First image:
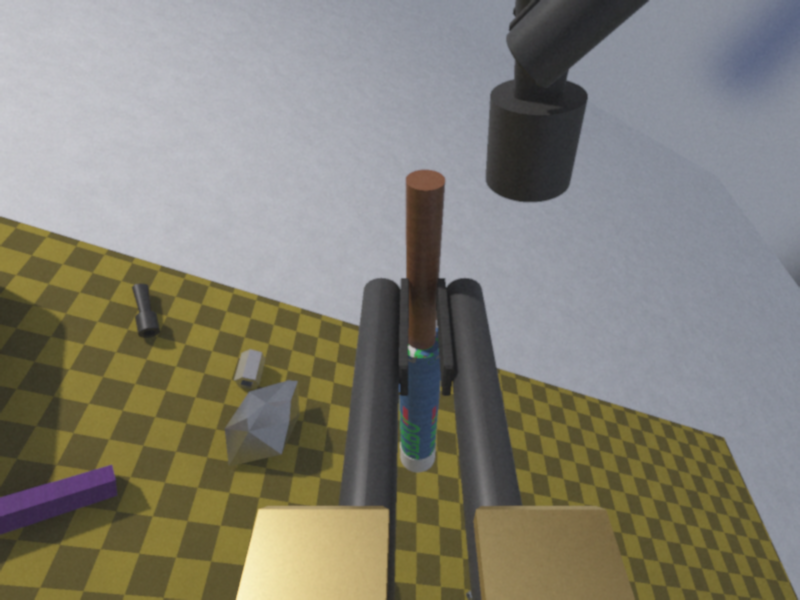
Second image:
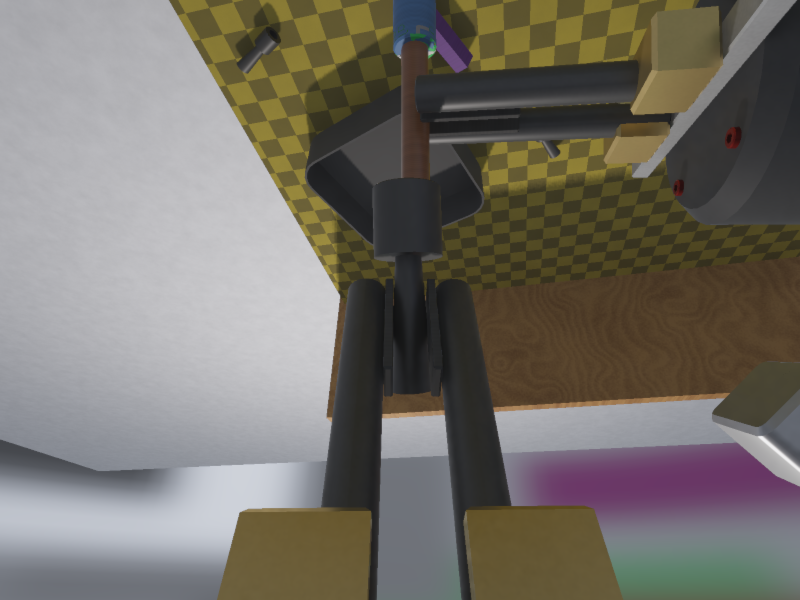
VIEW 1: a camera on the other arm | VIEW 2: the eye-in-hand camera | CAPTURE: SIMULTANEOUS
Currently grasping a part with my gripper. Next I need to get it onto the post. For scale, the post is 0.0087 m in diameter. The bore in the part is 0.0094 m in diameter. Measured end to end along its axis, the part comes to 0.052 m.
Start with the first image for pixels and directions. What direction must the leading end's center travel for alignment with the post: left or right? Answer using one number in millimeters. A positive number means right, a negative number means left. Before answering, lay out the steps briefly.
Leading end at (526, 180), post at (425, 179)
Gap along the axis ≈ 0.7 mm
Pushed straight on, it lands at (526, 183)
Its miss has a component of 100.7 px right
Scale that way ≈ 4.67 px/mm
Offset = 100.7 / 4.67 = 21.6 mm
So: -21.6
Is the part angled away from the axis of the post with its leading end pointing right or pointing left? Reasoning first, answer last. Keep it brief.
Leading end at (526, 180)
10 mm back along its center line: (532, 135)
If it were straight, that would be at (536, 135)
The difference has a component of 3.3 px left
At about 5.16 px/mm, that's 3.3 / 5.16 = 0.6 mm
Its rear end leans asin(0.6 / 10) = 3° that way, so its leading end points right
So: right
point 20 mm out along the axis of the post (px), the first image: (428, 83)
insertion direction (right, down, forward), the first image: [0.00, 0.72, 0.70]
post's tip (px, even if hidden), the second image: (416, 210)
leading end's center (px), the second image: (406, 188)
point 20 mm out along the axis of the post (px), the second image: (416, 275)
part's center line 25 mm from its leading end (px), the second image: (409, 284)
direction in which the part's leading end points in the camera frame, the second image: [-0.03, -1.00, 0.06]
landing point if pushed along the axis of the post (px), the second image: (406, 185)
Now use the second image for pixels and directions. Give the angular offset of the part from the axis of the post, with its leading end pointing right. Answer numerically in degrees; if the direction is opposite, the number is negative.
-1
